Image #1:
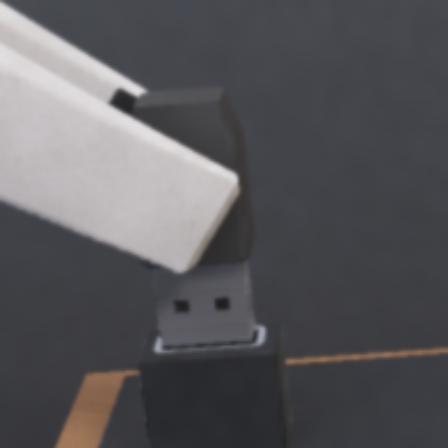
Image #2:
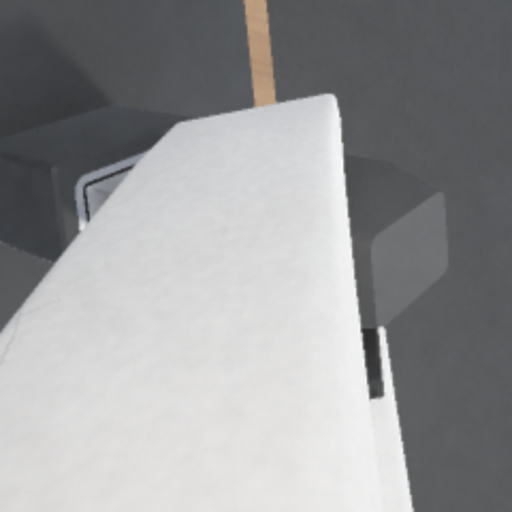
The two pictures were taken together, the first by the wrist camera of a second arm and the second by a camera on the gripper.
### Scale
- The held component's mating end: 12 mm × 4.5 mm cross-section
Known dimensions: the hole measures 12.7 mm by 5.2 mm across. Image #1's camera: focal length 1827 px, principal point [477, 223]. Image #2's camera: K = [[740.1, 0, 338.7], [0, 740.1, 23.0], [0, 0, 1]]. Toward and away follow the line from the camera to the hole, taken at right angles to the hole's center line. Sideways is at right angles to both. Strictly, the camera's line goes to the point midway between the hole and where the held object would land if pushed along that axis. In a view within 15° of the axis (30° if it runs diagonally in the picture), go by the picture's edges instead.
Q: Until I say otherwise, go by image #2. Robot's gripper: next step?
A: It's lined up and straight, so guide it straight in.
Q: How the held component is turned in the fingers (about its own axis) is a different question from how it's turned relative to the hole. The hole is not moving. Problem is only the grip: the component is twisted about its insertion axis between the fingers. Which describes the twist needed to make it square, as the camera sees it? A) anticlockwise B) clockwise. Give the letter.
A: A
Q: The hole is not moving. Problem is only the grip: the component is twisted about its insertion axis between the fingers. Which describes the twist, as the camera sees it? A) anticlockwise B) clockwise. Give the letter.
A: B
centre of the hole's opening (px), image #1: [210, 339]
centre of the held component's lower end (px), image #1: [208, 338]
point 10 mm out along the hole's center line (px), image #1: [201, 269]
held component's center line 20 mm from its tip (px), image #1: [191, 196]
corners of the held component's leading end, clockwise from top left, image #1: [165, 334], [255, 328], [252, 341], [161, 348]
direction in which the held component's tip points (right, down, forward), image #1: [0.06, 0.94, 0.34]
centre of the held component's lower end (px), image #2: [137, 187]
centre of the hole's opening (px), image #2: [137, 187]
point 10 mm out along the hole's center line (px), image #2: [203, 204]
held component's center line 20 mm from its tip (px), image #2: [281, 223]
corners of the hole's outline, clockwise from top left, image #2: [81, 184], [181, 145], [186, 190], [88, 234]
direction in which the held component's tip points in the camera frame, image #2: [-0.80, -0.02, 0.60]
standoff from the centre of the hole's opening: 0 mm
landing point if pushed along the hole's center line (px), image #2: [136, 187]
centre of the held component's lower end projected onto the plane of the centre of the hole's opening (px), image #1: [209, 339]
